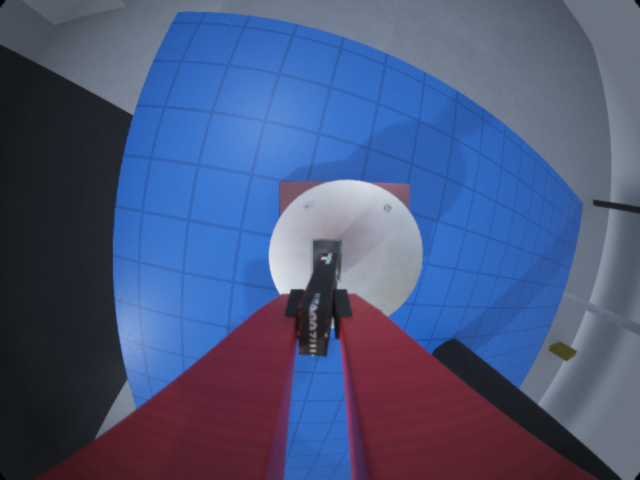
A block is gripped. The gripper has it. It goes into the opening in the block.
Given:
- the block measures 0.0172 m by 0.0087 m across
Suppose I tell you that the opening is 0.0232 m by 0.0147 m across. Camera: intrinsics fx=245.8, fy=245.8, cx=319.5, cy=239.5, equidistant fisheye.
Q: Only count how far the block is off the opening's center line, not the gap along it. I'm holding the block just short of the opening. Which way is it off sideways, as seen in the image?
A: Right.
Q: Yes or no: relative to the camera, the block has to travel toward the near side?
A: Yes
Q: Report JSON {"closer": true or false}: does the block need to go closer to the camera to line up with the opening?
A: {"closer": true}
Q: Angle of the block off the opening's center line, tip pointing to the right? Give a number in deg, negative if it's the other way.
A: +3
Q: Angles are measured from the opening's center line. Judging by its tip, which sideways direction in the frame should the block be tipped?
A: Left
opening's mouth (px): (325, 261)
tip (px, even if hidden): (329, 267)
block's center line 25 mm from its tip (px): (325, 284)
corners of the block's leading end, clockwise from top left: (323, 253), (336, 254), (336, 281), (323, 281)
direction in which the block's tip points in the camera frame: [0.12, -0.19, 0.97]
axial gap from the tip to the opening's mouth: 0.005 m
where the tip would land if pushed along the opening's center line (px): (330, 265)
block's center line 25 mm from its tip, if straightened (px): (328, 284)
